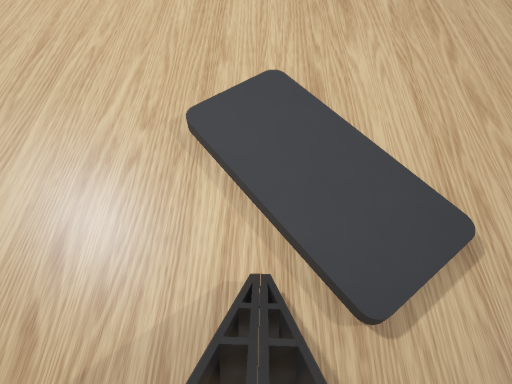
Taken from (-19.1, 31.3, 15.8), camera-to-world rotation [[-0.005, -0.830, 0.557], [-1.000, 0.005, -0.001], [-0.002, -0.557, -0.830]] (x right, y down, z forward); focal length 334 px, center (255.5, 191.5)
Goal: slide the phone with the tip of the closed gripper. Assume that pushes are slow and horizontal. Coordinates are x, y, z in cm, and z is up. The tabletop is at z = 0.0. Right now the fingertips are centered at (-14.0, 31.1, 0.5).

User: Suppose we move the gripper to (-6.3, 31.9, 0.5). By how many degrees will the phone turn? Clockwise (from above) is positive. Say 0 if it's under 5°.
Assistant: 12

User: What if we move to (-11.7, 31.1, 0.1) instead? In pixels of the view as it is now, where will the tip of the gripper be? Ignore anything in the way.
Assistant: (259, 244)
